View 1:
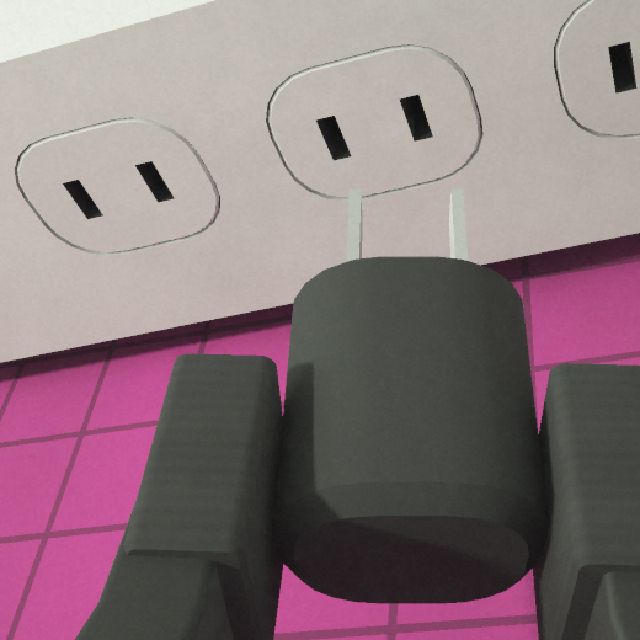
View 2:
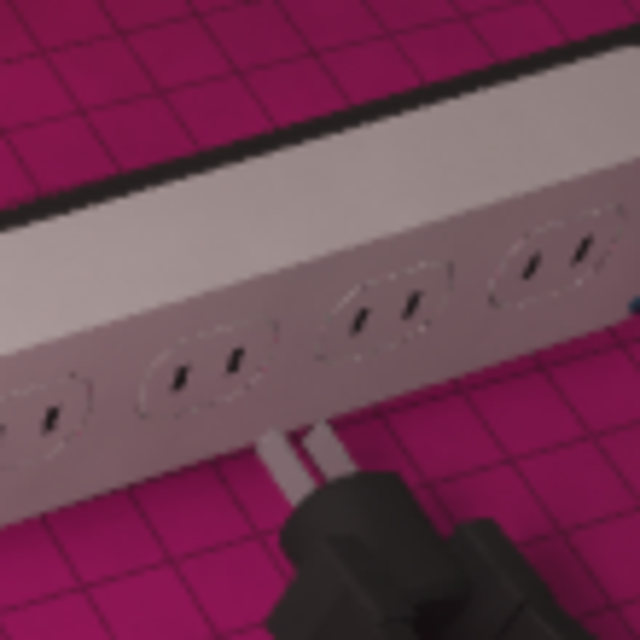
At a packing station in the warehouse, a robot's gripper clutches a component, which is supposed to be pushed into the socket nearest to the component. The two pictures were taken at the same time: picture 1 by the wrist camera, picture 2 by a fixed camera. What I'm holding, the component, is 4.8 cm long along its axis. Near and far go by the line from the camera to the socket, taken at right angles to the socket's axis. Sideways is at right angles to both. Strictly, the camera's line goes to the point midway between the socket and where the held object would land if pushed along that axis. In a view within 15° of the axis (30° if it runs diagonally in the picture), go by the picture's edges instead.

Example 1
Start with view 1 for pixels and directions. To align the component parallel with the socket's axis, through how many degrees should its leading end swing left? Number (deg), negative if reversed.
-1
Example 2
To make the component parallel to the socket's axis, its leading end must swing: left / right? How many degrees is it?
1 degree right
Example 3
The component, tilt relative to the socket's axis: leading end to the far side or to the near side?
near side
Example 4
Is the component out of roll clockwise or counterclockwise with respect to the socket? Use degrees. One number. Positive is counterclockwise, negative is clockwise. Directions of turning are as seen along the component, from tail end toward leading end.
-17
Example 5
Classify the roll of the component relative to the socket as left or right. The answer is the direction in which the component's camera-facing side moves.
right
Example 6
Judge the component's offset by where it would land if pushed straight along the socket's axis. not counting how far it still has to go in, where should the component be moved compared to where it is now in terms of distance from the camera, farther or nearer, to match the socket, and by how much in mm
farther, 3.7 mm
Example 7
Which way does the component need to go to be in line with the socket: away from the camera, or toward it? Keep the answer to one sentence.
It needs to go away from the camera.
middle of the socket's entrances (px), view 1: (374, 128)
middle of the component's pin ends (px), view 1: (405, 204)
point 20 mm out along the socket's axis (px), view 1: (369, 218)
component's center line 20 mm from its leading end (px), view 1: (407, 328)
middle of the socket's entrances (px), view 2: (207, 369)
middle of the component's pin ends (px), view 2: (289, 432)
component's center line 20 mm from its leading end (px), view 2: (340, 512)
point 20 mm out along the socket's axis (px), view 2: (259, 442)
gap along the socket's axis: 21.4 mm
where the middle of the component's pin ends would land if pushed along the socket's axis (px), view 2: (234, 355)
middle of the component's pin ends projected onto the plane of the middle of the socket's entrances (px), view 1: (407, 108)
